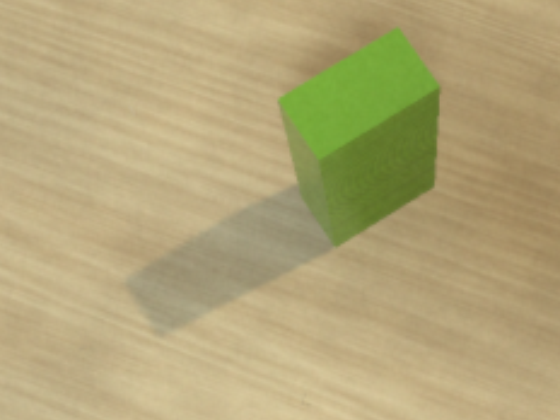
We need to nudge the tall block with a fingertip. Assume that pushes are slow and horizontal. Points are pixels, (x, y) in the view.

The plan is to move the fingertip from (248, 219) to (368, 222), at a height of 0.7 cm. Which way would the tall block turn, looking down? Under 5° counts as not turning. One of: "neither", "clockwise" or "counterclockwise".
counterclockwise
